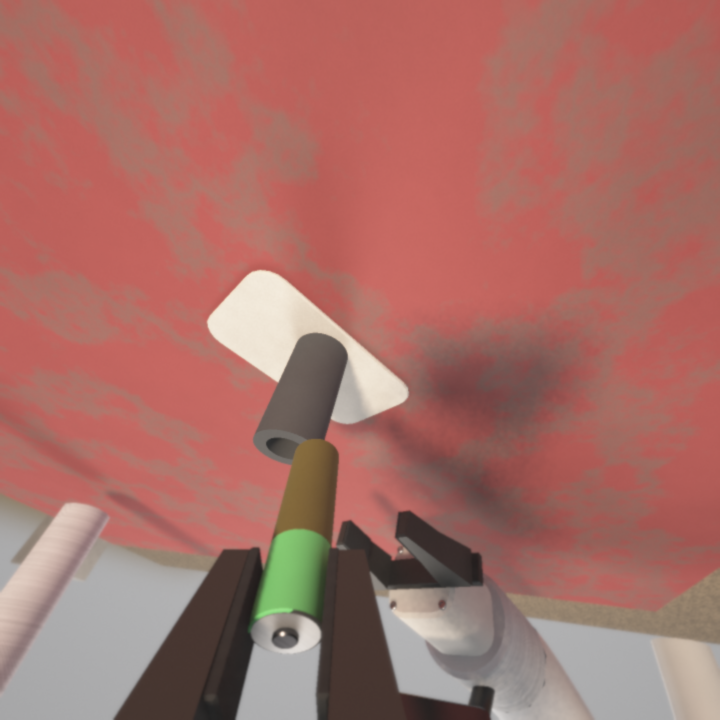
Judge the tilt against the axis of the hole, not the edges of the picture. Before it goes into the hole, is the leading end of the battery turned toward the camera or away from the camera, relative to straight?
away
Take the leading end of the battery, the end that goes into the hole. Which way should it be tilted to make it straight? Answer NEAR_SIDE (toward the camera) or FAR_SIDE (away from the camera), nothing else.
NEAR_SIDE
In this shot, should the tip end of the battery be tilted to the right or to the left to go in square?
It should be tilted to the right.
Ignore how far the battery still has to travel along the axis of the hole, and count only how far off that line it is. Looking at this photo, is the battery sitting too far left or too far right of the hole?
It's sitting too far right.
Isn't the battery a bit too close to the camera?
Yes
